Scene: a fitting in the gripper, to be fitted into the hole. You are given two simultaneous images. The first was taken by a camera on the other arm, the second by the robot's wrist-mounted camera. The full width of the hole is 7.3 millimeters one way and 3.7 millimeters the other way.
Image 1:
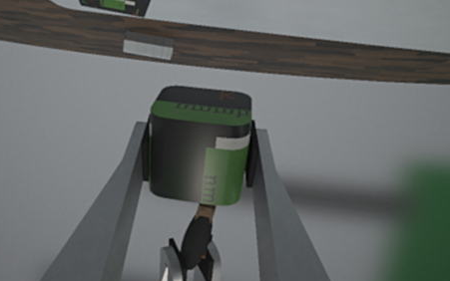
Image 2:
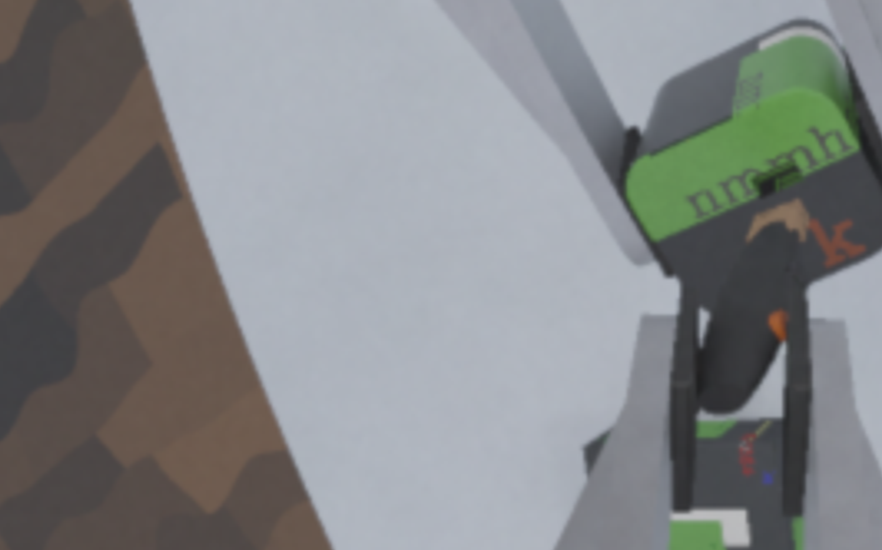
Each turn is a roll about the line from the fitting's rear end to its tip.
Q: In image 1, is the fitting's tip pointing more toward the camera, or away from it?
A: Toward
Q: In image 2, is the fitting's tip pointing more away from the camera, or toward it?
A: Away
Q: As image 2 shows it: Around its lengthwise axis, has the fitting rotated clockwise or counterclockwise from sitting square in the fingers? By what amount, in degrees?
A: 29.9° counterclockwise
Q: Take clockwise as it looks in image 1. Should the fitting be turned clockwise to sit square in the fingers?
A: No
